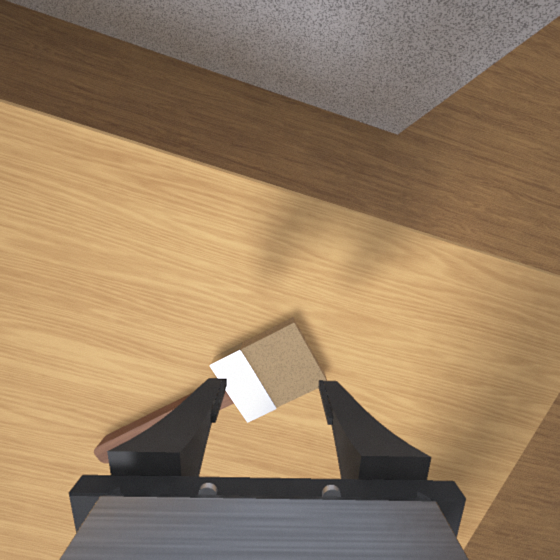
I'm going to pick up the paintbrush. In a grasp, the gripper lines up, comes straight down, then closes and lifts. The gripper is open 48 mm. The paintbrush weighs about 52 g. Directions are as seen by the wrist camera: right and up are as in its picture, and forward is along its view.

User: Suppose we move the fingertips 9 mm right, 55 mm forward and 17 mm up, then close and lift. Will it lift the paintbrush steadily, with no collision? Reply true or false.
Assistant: false

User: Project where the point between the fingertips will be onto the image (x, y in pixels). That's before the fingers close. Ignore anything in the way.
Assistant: [287, 329]

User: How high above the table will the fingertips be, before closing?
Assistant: 8 mm

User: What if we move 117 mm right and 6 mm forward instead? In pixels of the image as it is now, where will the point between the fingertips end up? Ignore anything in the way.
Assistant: [484, 377]

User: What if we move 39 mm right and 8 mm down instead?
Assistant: [347, 396]

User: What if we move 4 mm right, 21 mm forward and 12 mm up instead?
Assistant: [279, 348]
